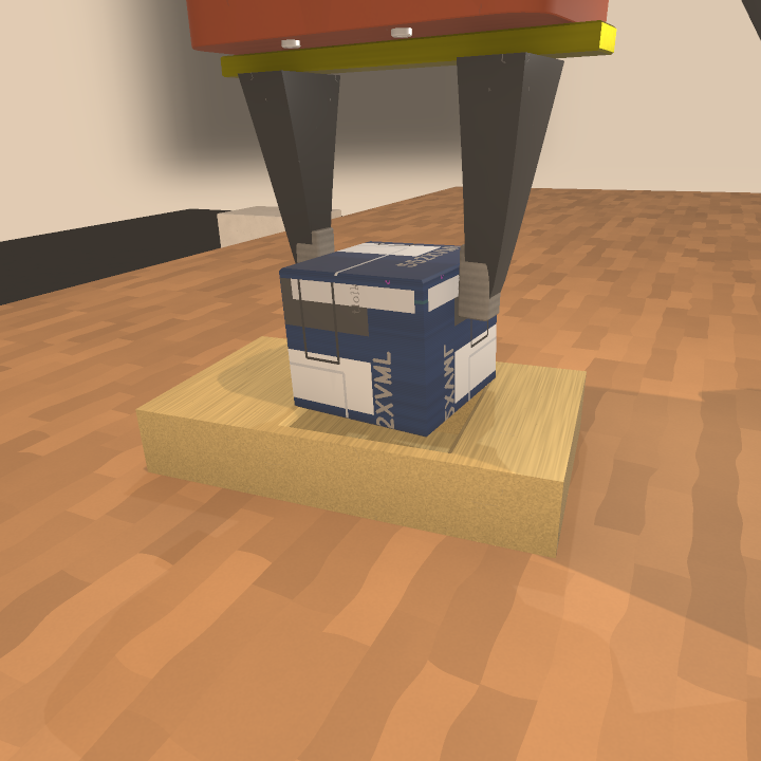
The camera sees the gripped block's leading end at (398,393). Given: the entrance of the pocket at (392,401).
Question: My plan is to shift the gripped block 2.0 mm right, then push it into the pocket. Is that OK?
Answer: Not yet. That move goes the wrong way. Roll the gripped block 11° counterclockwise, as seen from its tail end. Move the gripped block 2.0 mm left. Then push it straight in.
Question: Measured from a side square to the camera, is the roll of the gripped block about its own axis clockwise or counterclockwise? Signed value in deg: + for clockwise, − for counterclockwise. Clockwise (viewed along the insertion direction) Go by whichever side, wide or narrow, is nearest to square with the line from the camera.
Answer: 32
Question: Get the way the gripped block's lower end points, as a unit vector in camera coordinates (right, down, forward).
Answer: [0.05, 0.93, 0.37]
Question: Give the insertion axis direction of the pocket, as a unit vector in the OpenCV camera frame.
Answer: [0.02, 0.92, 0.39]
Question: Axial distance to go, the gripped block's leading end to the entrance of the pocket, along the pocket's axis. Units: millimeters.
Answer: 2.7 mm
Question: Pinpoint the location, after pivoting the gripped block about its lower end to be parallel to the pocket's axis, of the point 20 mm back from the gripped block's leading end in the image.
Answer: (397,338)
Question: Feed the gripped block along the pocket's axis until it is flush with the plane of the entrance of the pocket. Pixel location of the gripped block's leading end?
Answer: (398,400)
